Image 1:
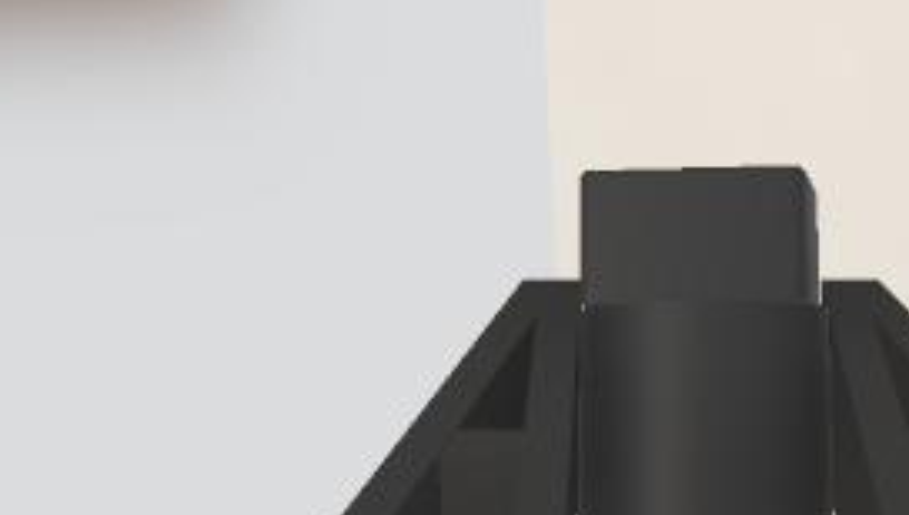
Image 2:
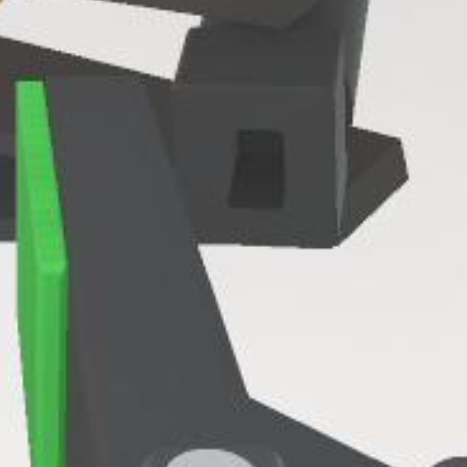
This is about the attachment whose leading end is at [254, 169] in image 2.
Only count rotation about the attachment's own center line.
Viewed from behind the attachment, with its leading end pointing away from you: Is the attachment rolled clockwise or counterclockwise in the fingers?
Counterclockwise
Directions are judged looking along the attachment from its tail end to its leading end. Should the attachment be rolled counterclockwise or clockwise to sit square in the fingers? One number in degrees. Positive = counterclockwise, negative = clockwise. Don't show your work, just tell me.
-10
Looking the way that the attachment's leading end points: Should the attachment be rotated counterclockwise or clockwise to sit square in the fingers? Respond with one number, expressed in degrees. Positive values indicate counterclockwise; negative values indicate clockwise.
-10
